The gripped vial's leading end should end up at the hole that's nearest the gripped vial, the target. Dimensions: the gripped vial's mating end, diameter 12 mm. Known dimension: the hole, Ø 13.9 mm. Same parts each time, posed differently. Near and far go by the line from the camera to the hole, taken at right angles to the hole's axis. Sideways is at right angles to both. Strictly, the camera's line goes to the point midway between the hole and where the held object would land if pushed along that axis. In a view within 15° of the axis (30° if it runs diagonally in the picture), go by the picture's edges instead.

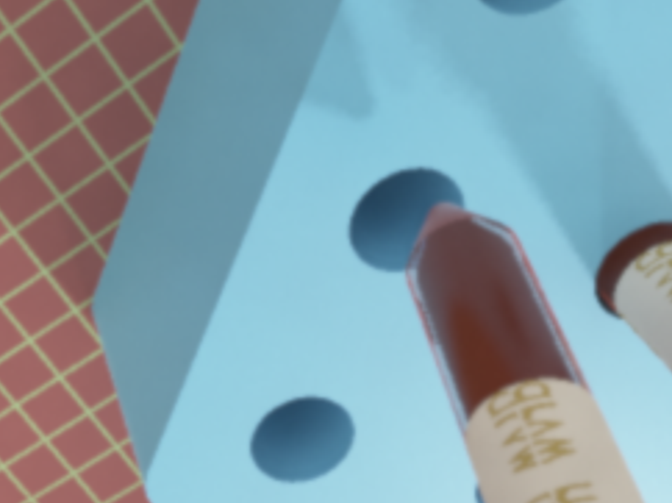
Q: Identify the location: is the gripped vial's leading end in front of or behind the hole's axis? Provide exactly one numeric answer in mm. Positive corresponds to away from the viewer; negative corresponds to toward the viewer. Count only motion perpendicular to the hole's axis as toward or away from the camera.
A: -4.2
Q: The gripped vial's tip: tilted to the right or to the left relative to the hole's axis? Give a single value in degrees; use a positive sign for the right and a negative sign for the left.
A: 8

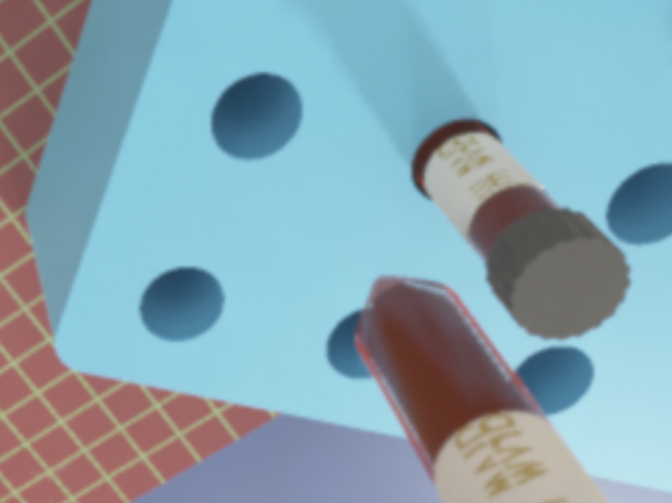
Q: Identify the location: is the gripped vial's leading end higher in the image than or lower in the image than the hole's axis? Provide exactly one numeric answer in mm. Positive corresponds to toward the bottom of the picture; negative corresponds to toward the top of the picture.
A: -1.4
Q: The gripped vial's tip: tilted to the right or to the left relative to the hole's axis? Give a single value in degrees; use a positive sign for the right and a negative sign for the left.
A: 1

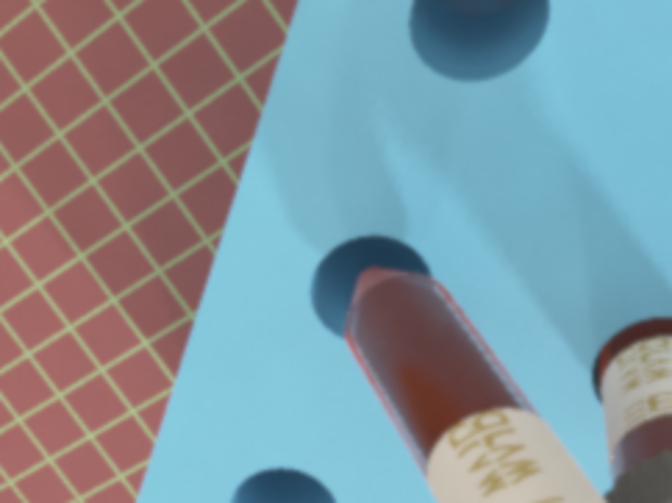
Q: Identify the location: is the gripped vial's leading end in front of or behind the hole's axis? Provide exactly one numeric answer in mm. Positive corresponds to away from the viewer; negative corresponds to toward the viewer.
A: -1.7
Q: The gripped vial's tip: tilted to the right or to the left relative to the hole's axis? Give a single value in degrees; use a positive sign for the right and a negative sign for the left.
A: -21

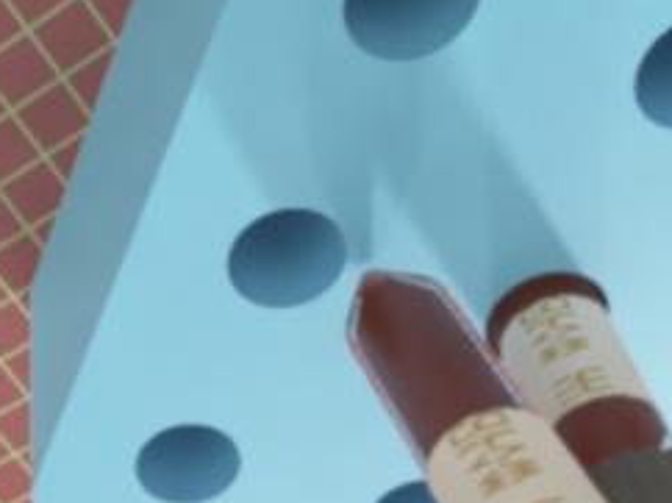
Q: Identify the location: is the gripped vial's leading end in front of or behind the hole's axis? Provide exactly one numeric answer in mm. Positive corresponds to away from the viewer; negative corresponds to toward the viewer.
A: 5.0
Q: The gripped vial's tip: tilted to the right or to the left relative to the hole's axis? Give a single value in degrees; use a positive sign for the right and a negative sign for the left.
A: -7

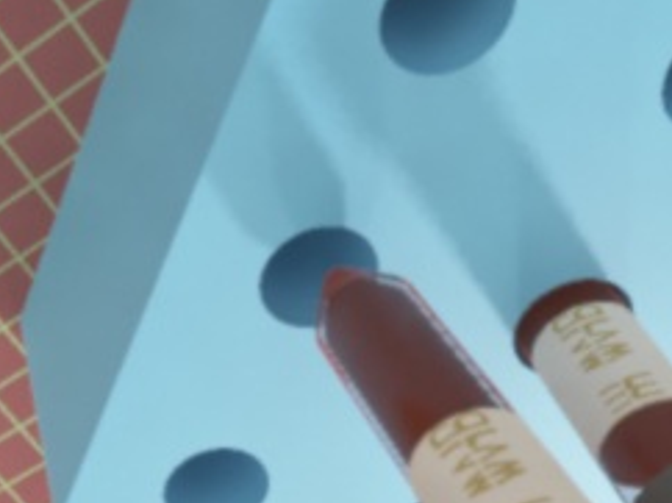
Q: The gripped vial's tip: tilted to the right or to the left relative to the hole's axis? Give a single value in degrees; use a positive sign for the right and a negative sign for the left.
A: -5

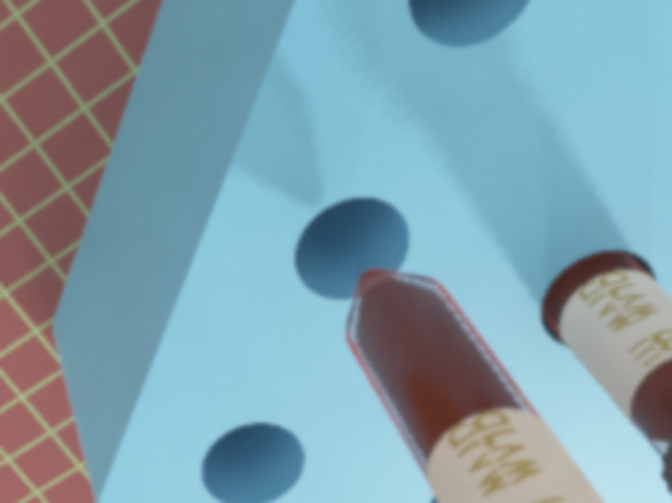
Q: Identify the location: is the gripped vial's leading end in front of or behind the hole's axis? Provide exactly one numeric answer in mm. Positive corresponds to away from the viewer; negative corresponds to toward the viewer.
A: 0.0
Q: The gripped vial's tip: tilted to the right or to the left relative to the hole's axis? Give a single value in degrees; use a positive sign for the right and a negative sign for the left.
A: 0
